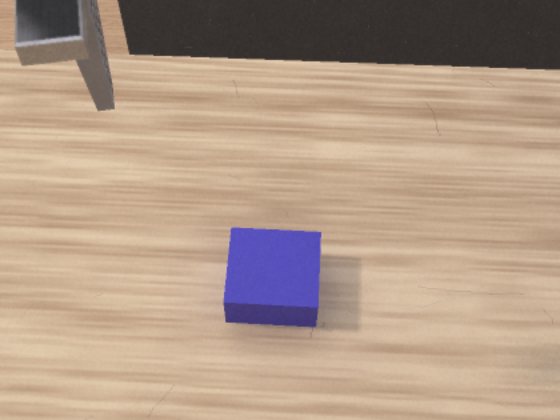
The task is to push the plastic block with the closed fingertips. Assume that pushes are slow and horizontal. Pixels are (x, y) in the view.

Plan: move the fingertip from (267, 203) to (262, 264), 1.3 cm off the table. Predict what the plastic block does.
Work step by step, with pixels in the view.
In the view, it goes mostly down.
The center of mass is at (273, 277).
The push's line passes left of the center of mass.
Pushing down, left of the center of mass, turns it counterclockwise.
Answer: It slides, and turns counterclockwise by about 15° (seen from above).
